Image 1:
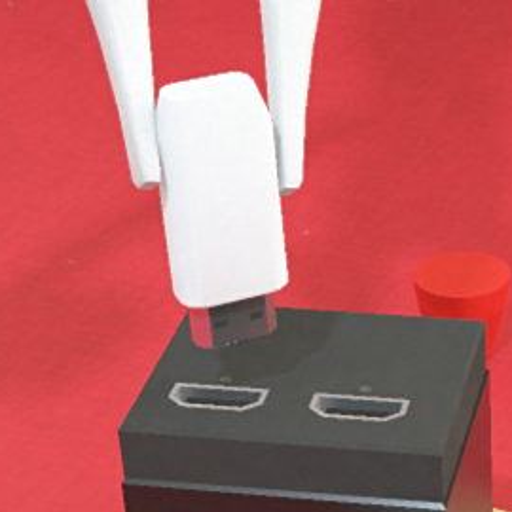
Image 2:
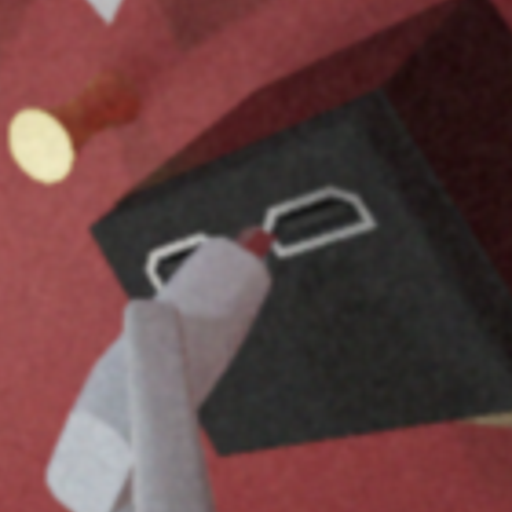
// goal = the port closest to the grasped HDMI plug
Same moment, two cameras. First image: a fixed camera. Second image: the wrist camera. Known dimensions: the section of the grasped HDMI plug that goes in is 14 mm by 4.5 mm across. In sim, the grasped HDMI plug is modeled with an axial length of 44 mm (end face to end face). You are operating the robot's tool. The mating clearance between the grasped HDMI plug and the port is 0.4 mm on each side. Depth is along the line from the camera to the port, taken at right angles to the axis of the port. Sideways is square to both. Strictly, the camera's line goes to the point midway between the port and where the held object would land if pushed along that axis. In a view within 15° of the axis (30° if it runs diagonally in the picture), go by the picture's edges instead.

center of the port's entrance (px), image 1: (216, 397)
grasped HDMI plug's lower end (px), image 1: (237, 336)
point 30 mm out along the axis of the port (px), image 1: (199, 241)
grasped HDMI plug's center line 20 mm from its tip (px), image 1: (224, 227)
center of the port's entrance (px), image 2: (312, 220)
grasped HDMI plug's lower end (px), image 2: (245, 263)
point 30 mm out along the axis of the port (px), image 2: (224, 324)
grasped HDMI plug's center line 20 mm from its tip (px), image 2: (185, 341)
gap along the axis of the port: 13.0 mm
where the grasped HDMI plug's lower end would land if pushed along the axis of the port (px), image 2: (281, 224)
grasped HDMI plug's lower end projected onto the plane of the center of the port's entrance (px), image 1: (243, 402)
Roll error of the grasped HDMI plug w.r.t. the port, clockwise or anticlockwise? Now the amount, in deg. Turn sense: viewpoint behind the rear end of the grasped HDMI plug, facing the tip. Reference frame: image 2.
34° anticlockwise
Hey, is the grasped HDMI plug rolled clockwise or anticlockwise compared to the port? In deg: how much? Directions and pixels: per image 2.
34° anticlockwise
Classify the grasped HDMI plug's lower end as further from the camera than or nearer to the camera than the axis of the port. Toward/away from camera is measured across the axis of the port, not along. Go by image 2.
further
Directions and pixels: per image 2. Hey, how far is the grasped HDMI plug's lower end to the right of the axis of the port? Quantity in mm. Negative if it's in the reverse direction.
-2.9
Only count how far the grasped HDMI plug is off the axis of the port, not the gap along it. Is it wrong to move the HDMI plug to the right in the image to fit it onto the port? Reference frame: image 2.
No
